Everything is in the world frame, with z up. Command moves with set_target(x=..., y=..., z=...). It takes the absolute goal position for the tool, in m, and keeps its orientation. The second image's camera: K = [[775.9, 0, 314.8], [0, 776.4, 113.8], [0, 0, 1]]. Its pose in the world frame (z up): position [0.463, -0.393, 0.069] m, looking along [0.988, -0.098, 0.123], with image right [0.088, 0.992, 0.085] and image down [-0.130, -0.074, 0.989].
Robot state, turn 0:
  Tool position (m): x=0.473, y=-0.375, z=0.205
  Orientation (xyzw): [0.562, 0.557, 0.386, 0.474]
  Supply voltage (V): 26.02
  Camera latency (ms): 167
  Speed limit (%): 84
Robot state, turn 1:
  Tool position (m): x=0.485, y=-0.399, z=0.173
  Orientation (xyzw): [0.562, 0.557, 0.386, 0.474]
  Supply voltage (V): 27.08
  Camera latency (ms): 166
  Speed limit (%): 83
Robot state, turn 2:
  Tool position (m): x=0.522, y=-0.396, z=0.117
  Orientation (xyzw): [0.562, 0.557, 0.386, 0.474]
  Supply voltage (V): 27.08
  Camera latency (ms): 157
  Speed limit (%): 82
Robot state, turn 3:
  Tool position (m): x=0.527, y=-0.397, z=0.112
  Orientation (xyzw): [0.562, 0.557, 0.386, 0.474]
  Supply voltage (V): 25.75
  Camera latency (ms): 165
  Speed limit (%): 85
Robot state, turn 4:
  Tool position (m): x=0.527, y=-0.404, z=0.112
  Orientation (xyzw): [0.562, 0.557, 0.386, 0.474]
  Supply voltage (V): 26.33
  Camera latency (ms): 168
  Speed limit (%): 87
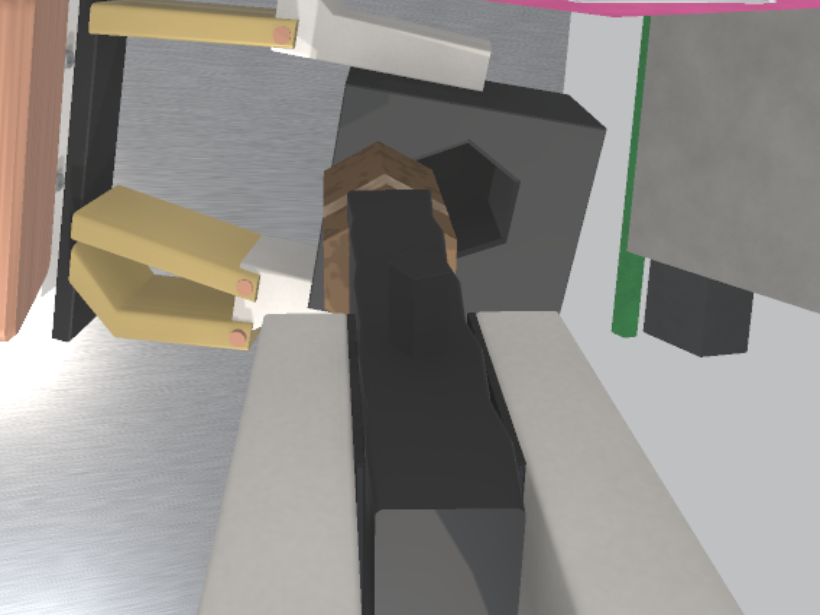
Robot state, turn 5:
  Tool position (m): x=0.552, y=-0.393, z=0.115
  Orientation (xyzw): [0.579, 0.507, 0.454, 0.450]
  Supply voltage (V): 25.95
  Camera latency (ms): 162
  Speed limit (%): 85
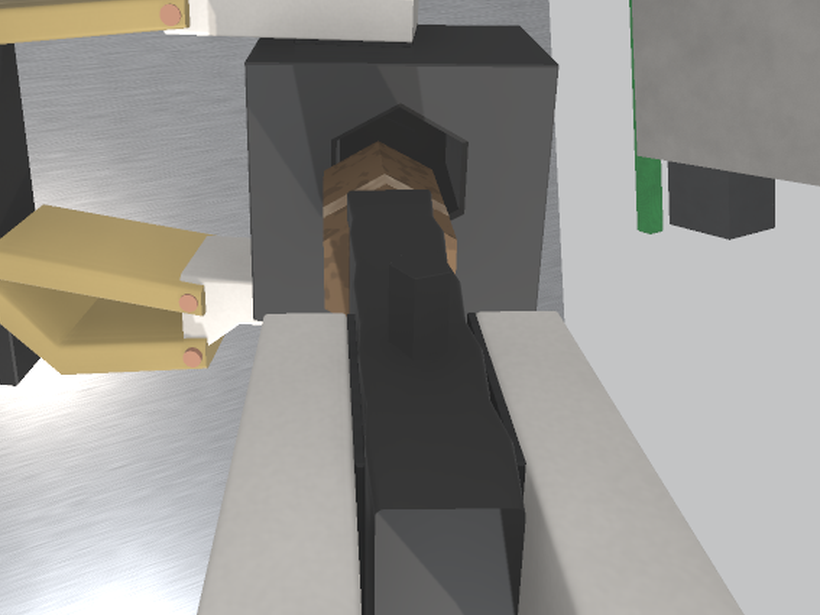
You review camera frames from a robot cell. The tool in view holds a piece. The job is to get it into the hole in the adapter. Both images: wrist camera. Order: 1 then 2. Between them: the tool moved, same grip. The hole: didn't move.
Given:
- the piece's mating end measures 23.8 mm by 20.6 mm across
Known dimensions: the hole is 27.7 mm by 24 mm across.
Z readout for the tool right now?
0.115
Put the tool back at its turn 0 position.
set_target(x=0.473, y=-0.375, z=0.205)
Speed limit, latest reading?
85%
